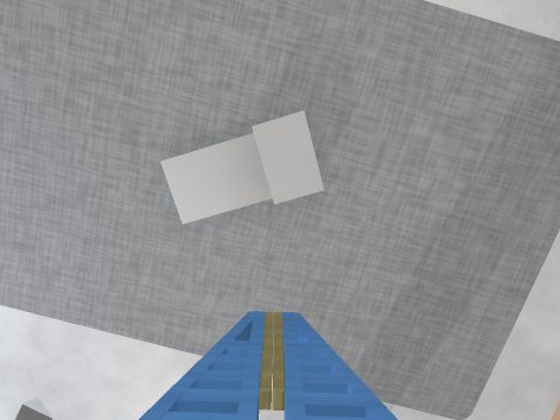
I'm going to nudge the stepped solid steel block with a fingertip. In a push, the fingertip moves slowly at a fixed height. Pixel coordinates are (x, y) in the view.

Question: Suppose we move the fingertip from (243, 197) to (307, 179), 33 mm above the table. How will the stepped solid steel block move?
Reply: It slides, and turns counterclockwise by about 40° (seen from above).
